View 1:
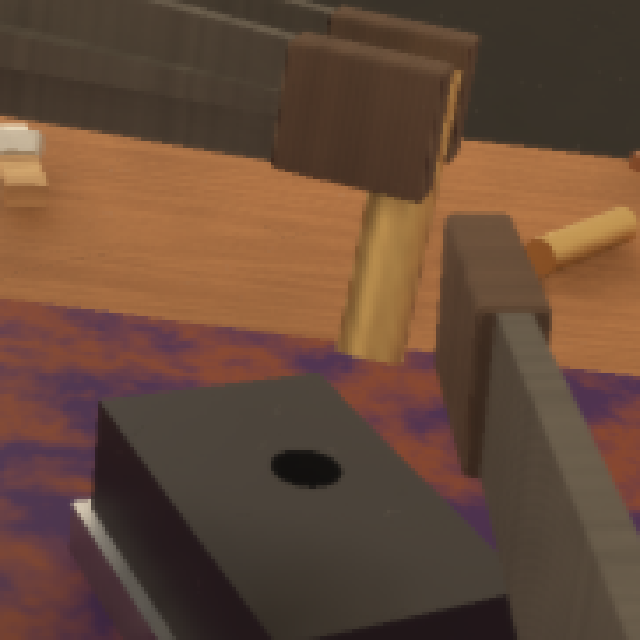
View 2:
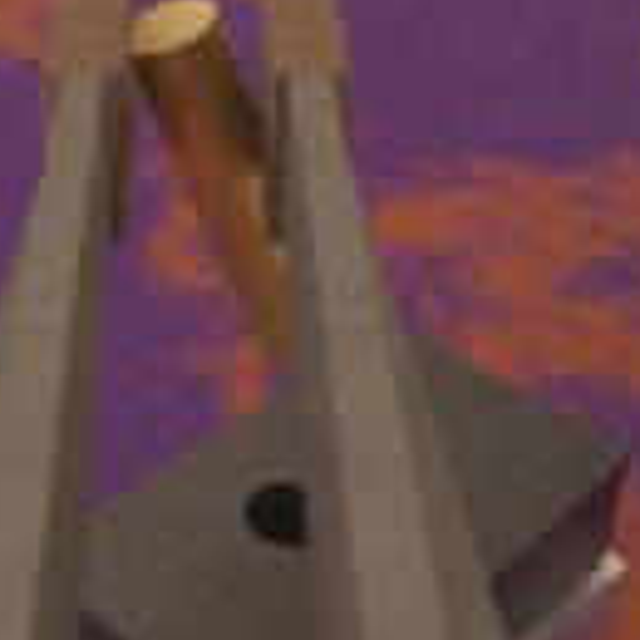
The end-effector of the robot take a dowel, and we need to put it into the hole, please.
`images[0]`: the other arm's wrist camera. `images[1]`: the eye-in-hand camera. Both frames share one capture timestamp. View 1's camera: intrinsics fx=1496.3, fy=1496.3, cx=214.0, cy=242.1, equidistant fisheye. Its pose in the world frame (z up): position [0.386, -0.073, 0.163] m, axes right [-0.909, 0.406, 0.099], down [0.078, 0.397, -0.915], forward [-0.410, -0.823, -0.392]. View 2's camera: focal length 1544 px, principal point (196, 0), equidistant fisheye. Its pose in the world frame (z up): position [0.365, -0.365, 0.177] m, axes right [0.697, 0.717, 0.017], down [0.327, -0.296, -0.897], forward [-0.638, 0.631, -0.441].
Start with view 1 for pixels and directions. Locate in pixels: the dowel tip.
(369, 356)
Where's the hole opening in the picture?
(306, 468)
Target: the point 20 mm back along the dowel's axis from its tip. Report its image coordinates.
(394, 232)
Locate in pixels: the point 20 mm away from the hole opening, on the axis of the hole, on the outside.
(322, 362)
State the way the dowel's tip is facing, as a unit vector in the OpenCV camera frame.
[-0.19, 0.98, 0.05]
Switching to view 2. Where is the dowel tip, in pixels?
(301, 337)
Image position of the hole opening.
(291, 513)
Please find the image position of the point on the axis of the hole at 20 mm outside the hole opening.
(300, 397)
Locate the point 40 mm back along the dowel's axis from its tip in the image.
(189, 75)
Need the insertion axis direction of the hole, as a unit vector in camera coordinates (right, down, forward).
[-0.02, 0.90, 0.44]
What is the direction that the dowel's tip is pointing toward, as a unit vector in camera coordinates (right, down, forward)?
[0.34, 0.83, 0.43]
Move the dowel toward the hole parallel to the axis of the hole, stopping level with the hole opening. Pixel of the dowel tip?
(291, 473)
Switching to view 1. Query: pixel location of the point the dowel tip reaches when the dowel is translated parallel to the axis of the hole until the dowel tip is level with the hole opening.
(348, 480)
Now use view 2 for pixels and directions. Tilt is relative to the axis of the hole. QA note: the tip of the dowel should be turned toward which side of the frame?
Left
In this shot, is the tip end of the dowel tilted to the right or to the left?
It's tilted to the right.
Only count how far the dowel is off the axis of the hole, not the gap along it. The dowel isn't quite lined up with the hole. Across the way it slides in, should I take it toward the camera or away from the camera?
toward
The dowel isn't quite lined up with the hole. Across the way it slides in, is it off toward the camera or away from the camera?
away
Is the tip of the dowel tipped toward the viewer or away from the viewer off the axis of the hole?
Away
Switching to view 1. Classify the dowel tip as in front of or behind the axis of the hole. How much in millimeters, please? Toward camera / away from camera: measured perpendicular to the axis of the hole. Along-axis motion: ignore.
In front, 1.8 mm
